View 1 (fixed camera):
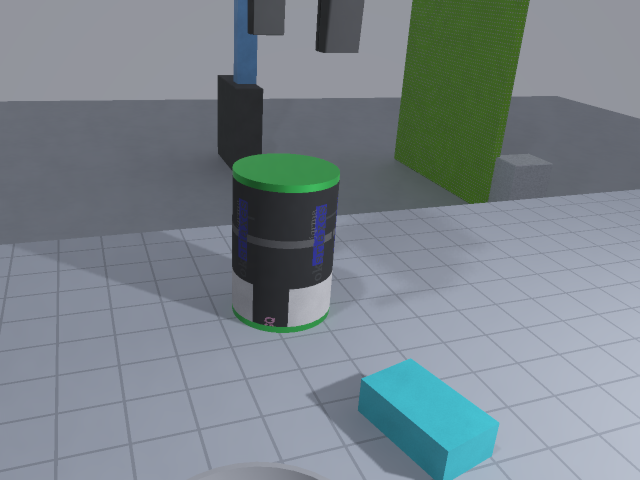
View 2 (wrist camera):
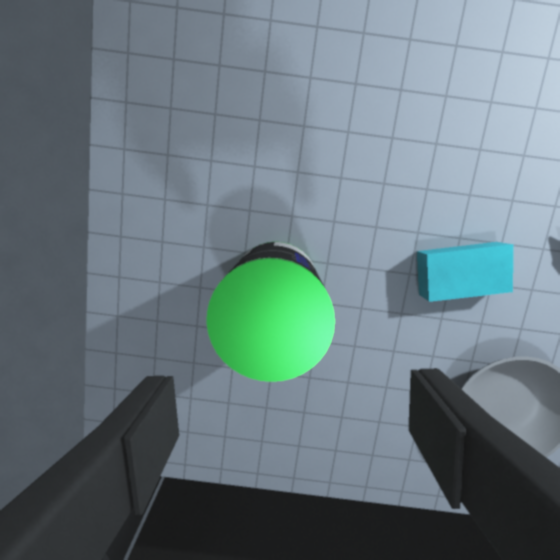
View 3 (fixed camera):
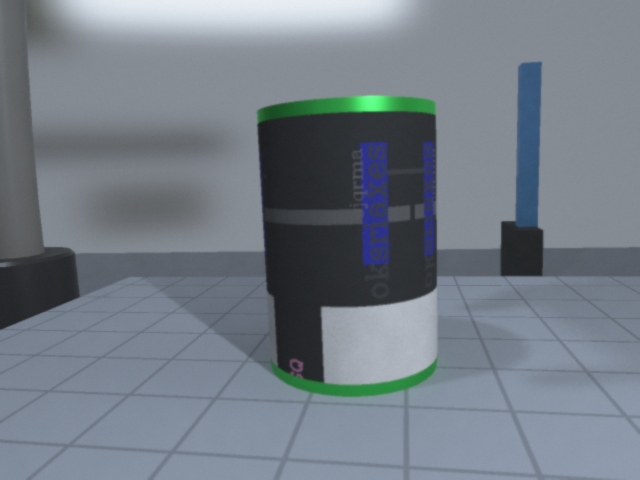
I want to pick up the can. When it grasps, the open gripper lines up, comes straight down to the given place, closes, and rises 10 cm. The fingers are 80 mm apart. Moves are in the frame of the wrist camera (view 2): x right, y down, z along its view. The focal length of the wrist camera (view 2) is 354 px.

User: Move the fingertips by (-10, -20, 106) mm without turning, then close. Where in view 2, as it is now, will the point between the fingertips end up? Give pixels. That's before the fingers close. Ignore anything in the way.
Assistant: (270, 314)

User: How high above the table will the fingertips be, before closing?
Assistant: 86 mm

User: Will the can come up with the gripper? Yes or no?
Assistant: Yes
